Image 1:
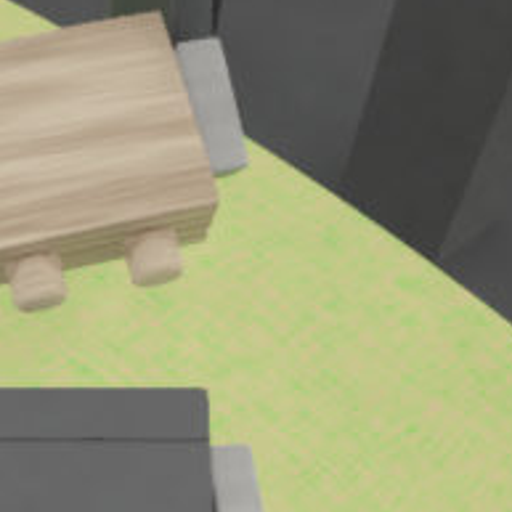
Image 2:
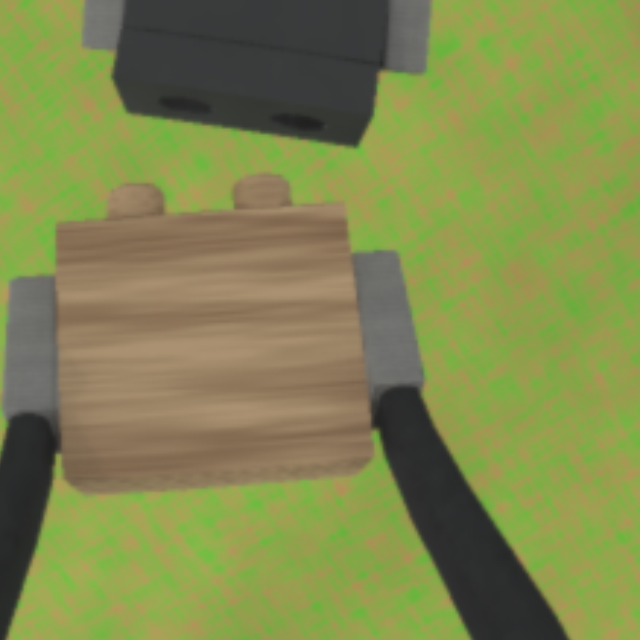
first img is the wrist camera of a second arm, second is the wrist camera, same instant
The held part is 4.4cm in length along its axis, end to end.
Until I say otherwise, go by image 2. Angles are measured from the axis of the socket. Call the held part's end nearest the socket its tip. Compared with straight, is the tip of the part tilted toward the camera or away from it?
The tip is tilted 14° away from the camera.
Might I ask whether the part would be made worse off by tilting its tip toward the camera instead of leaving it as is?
No
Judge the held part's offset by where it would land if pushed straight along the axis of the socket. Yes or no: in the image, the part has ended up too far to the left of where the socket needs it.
Yes
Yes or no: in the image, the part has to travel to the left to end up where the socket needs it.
No
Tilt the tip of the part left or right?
Right
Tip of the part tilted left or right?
Left
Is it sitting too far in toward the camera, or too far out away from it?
Too far in toward the camera
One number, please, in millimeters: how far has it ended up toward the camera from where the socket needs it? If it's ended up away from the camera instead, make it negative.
+12.6 mm
